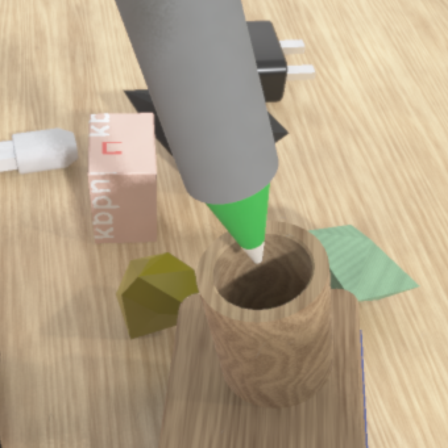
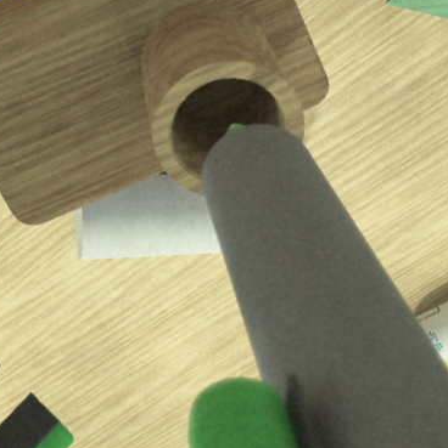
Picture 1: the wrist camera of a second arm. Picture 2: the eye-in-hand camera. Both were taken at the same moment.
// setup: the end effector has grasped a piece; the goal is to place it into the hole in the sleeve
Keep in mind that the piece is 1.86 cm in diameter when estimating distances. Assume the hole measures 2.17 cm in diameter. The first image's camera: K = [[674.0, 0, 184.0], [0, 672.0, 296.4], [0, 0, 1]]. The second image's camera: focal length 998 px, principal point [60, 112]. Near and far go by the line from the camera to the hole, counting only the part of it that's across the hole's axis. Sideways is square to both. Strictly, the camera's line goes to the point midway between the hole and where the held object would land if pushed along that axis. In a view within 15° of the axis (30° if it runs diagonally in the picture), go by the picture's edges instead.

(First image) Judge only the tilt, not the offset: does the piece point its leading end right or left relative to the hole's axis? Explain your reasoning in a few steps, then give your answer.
Leading end at [257, 260]
50 mm back along its center line: [195, 55]
If it were straight, that would be at [223, 57]
The difference has a component of 27.3 px left
At about 6.17 px/mm, that's 27.3 / 6.17 = 4.4 mm
Its back end leans asin(4.4 / 50) = 5° that way, so its leading end points right
So: Right
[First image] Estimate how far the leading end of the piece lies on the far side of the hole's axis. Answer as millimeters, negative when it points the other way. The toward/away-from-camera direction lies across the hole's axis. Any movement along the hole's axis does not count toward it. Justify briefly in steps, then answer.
The first image: leading end at [257, 260], hole at [261, 268]
The second image: leading end at [234, 128], hole at [228, 131]
Let g be the gap along the axis, d the offset away from the first image's camera, and s the offset to the right in the first image
s ≈ -0.5 mm
In the first image it looks 1.9 mm out along the axis: 0.65 g + 0.76 d = 1.9
In the second image it looks 1.3 mm across the axis (right is positive): 0.96 d + 0.27 s = 1.3
Solving: g = 1.2 mm, d = 1.5 mm
So: +1.5
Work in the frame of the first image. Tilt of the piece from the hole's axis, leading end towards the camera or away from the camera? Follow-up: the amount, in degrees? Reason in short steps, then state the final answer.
If it were straight, the piece would be seen about 42° from end-on
It's seen about 45° from end-on
Its back end leans 45 - 42 = 3° away from the camera, so its leading end points towards the camera
So: Towards, 3 deg
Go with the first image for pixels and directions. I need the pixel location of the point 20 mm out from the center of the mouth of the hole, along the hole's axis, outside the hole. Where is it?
[250, 202]
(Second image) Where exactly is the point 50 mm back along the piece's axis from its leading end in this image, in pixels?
[287, 241]
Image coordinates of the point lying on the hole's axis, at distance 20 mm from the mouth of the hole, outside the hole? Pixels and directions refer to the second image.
[245, 180]
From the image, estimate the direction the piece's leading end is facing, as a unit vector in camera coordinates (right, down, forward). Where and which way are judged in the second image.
[0.02, -0.31, 0.95]
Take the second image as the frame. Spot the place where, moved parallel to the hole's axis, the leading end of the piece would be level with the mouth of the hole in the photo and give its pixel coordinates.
[233, 125]
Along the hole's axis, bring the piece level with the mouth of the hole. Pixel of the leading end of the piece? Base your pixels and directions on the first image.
[258, 263]
